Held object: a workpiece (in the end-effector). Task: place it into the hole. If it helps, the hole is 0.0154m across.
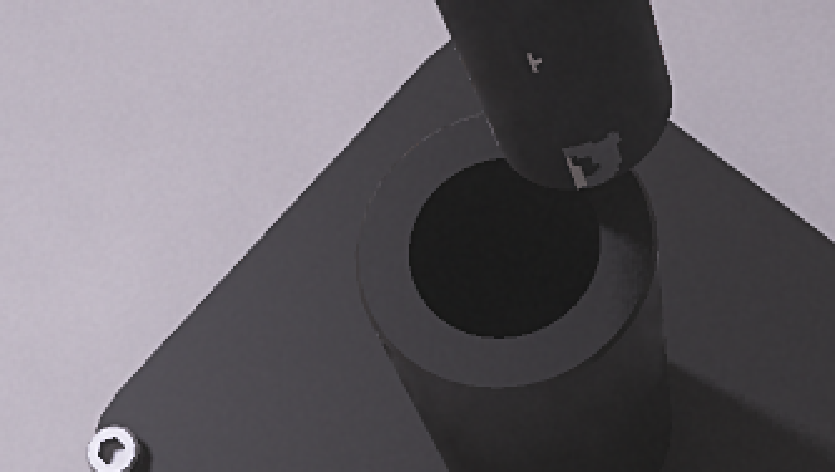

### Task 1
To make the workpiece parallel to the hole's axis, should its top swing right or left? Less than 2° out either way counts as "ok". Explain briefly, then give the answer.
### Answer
Tip at x=583, y=113
10 mm back along its center line: x=554, y=27
If it were straight, that would be at x=572, y=37
The difference has a component of 15.3 px left
At about 13.83 px/mm, that's 15.3 / 13.83 = 1.1 mm
Its top leans asin(1.1 / 10) = 6° that way, so its tip points right
Answer: right

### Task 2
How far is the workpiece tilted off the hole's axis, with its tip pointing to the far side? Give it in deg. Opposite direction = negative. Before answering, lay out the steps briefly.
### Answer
Tip at x=583, y=113
10 mm back along its center line: x=554, y=27
If it were straight, that would be at x=572, y=37
The difference has a component of 15.5 px to the far side
At about 12.26 px/mm, that's 15.5 / 12.26 = 1.3 mm
Its top leans asin(1.3 / 10) = 7° that way, so its tip points to the near side
Answer: -7

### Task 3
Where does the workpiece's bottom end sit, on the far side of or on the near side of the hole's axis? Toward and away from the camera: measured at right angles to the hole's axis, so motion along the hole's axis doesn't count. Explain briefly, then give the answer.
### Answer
Tip at x=583, y=113, hole at x=504, y=247
Gap along the axis ≈ 1.2 mm
Pushed straight in, it lands at x=584, y=121
Its miss has a component of 102.7 px to the far side
Scale that way ≈ 11.48 px/mm
Offset = 102.7 / 11.48 = 8.9 mm
Answer: far side
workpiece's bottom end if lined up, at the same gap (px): x=501, y=239
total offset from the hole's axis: 12.2 mm
